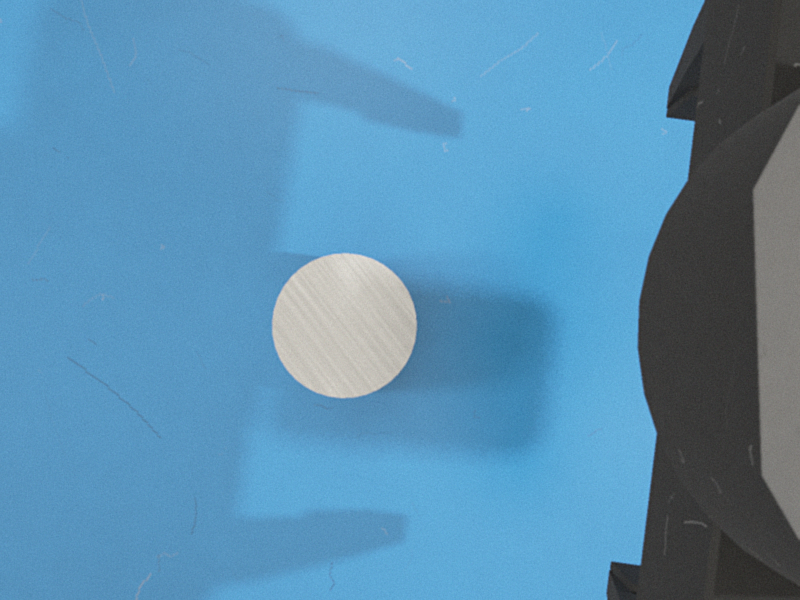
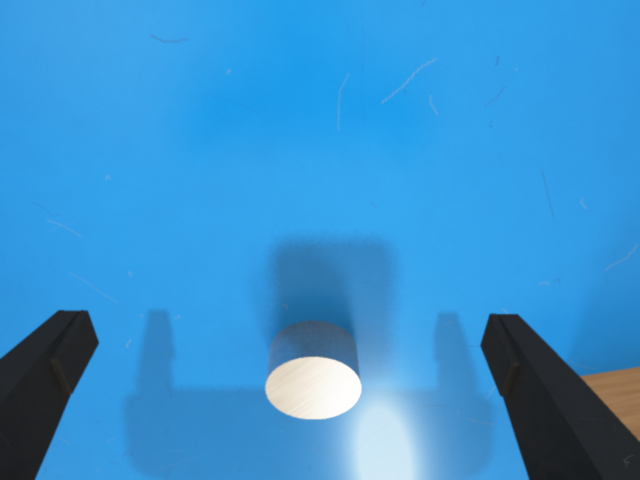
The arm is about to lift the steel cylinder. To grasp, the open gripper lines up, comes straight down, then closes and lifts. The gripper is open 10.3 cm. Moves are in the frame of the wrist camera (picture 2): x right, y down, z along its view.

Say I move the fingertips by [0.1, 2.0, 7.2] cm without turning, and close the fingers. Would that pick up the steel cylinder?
No.

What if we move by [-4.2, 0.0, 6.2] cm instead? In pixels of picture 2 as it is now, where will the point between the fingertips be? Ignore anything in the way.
[195, 298]
